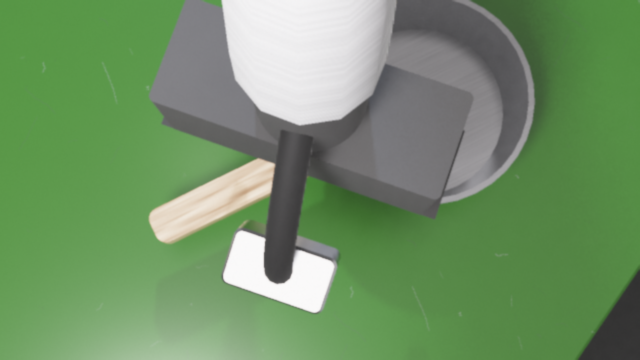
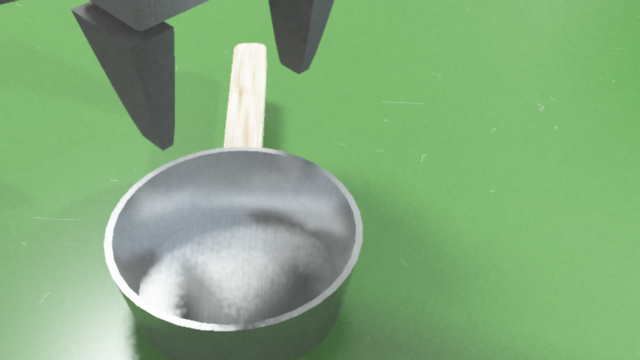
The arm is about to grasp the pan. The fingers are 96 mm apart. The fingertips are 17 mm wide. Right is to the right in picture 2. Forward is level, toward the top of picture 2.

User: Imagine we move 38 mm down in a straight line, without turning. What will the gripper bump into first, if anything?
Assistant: The pan
